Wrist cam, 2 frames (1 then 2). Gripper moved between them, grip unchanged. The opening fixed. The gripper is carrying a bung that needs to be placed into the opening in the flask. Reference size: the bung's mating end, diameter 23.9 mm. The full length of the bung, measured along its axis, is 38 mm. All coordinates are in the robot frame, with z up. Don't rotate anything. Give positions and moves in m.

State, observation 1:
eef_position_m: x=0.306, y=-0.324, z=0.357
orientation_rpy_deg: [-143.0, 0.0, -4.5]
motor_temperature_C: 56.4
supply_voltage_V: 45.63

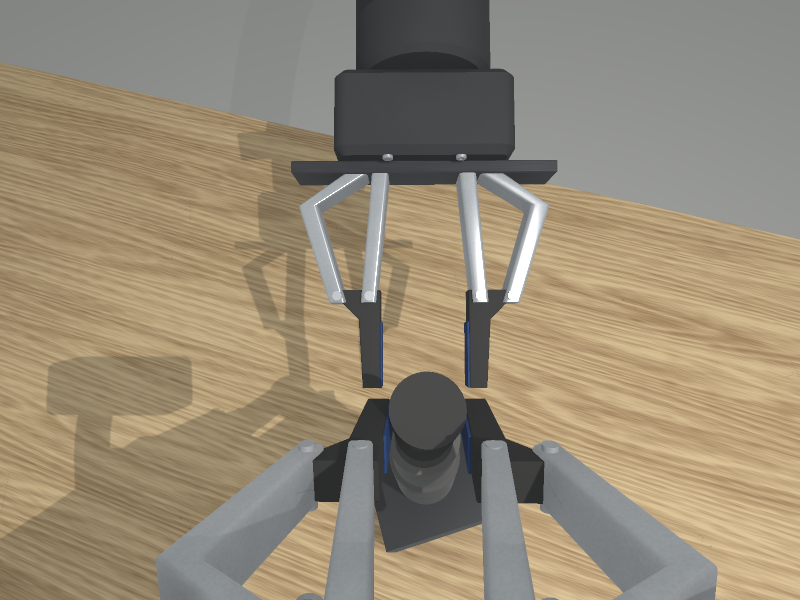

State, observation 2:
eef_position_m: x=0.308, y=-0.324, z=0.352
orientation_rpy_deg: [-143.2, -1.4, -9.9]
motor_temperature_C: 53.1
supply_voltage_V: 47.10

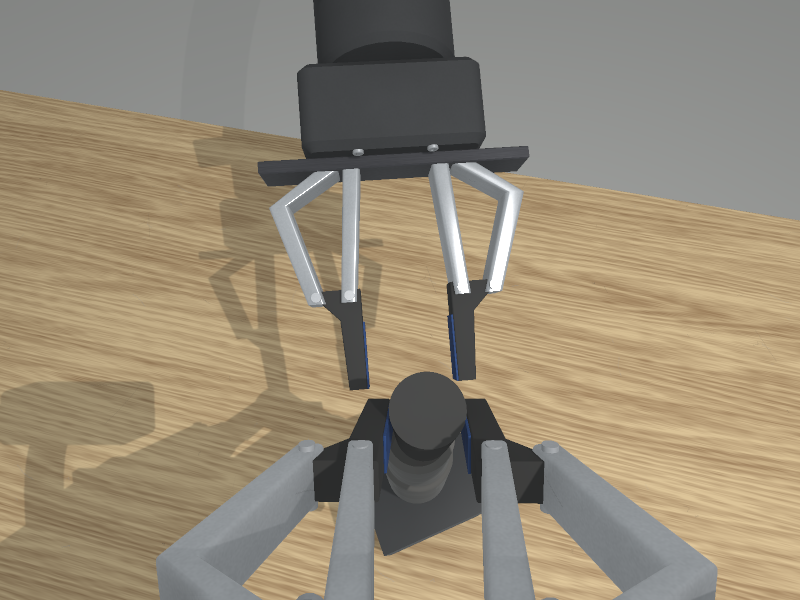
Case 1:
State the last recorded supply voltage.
47.10 V
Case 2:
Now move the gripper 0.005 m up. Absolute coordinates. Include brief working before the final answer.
Now at x=0.308, y=-0.324, z=0.352
Move by x=0.000, y=0.000, z=0.005
x: 0.308 + 0.000 = 0.308
y: -0.324 + 0.000 = -0.324
z: 0.352 + 0.005 = 0.357
So: x=0.308, y=-0.324, z=0.357
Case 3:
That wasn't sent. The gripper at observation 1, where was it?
x=0.306, y=-0.324, z=0.357
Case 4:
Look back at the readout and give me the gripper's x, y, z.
x=0.308, y=-0.324, z=0.352
